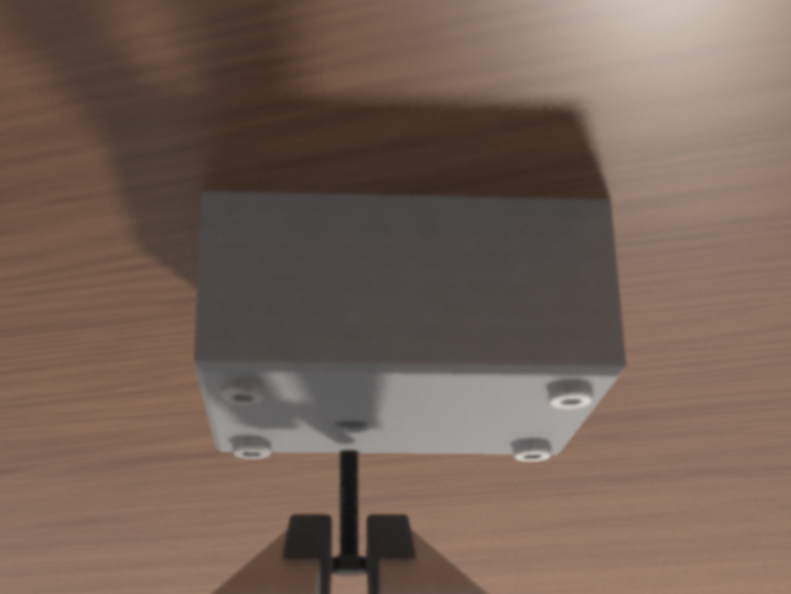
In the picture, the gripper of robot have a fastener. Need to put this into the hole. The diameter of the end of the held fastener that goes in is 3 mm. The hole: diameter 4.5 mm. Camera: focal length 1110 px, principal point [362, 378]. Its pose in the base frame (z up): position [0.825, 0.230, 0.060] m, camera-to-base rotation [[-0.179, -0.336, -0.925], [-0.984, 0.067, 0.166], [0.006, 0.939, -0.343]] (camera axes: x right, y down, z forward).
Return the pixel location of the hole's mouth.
[350, 426]

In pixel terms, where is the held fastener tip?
[349, 451]

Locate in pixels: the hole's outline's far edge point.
[350, 431]

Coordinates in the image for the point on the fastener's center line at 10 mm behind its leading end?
[349, 522]

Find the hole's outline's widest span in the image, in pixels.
34

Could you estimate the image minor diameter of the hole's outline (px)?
10

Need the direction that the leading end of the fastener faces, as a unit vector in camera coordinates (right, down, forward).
[0.00, -0.95, 0.31]

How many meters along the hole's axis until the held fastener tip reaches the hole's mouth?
0.0012 m

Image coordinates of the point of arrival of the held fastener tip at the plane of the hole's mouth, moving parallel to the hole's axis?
[349, 443]

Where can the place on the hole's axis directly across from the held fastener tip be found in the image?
[350, 435]

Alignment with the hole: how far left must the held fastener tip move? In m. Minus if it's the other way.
-0.0002

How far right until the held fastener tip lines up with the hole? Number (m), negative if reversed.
0.0002

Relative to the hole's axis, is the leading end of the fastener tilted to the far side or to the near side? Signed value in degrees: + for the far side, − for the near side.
-2

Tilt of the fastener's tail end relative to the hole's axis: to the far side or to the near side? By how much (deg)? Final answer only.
2° to the far side

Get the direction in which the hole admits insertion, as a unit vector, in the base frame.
[0.00, 0.00, -1.00]

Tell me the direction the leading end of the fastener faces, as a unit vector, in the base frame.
[0.04, -0.01, -1.00]

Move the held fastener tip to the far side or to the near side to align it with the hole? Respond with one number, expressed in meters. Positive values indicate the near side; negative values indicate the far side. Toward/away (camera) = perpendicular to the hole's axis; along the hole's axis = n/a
0.0078

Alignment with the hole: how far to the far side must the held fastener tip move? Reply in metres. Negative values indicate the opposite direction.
-0.0078

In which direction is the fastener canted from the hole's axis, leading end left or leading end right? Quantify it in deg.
0°

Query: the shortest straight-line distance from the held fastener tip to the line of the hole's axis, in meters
0.0078
